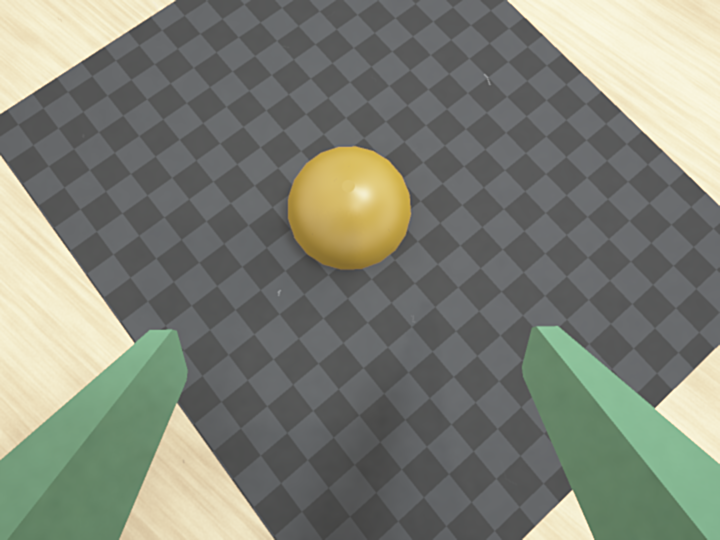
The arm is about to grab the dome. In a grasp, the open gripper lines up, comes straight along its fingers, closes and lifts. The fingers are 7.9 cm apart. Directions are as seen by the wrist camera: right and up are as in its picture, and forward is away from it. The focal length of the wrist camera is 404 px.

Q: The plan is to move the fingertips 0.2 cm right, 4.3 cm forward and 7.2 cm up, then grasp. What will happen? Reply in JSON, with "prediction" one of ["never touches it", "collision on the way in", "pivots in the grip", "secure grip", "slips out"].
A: {"prediction": "never touches it"}

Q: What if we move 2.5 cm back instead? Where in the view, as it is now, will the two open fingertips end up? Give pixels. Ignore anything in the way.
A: [117, 380] and [586, 375]

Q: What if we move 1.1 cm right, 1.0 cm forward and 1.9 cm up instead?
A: [244, 267] and [556, 265]
